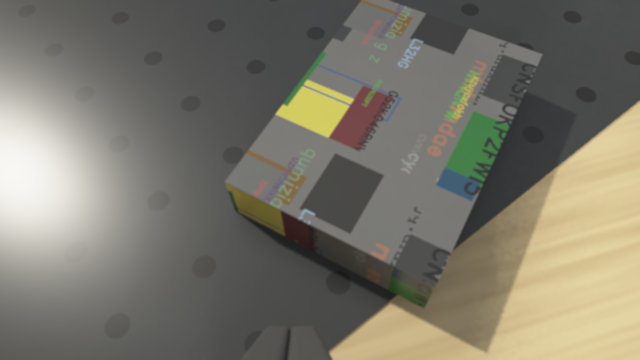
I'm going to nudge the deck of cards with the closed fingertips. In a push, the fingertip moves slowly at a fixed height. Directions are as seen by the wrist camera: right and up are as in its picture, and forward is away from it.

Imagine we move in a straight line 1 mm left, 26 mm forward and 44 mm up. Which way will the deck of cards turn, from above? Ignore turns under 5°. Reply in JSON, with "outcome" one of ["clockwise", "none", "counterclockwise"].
{"outcome": "clockwise"}

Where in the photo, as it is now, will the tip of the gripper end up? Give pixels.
(294, 179)
